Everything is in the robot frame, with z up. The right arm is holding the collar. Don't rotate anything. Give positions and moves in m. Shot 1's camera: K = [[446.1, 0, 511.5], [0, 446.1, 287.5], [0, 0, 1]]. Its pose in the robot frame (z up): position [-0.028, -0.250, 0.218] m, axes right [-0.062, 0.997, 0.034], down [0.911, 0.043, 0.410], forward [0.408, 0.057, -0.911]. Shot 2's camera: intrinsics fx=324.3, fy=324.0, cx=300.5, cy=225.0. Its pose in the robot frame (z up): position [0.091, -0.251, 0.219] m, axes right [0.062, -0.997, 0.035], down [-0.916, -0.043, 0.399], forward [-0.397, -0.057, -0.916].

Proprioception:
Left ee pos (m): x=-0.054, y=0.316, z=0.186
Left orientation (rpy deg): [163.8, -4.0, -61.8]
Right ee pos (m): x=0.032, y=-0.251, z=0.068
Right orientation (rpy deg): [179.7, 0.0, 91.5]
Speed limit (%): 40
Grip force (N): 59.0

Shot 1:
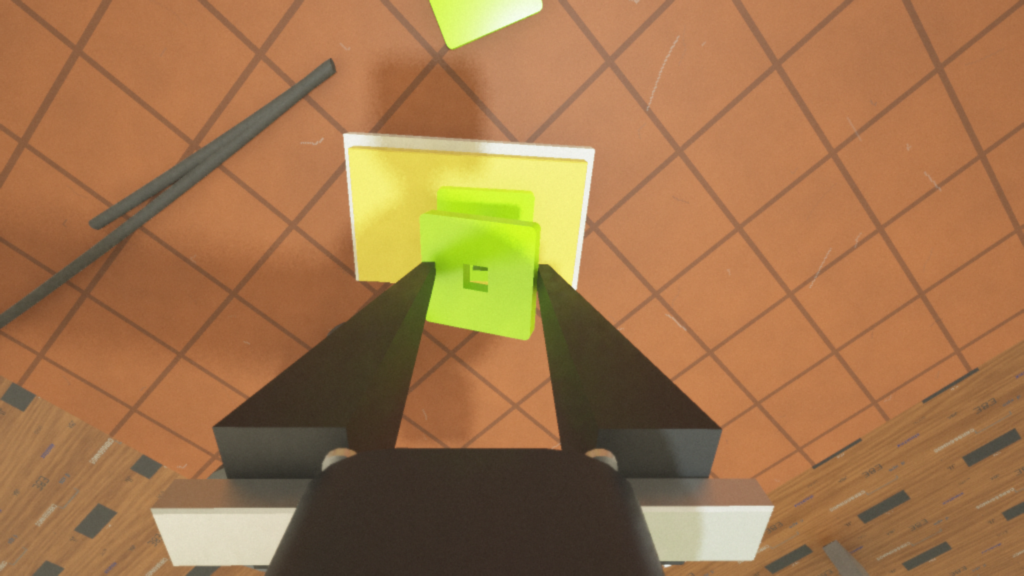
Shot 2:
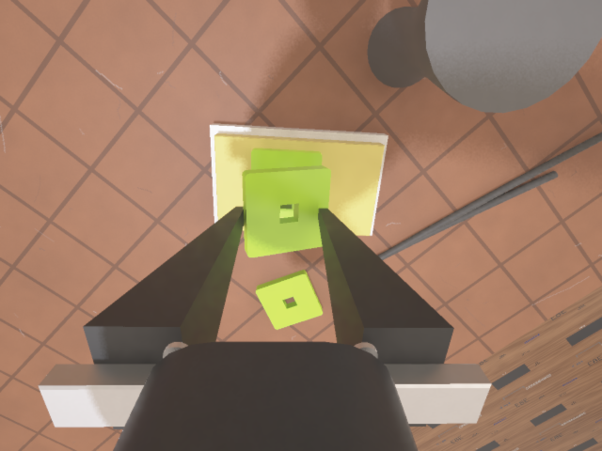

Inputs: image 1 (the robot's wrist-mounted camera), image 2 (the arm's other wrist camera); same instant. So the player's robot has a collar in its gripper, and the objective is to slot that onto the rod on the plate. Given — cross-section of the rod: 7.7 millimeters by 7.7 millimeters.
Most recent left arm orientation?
[163.8, -4.0, -61.8]

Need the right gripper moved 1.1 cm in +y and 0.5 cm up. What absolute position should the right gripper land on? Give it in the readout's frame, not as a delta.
x=0.032, y=-0.240, z=0.073

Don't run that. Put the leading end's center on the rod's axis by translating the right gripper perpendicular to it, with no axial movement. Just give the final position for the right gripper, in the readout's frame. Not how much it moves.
x=0.032, y=-0.251, z=0.068
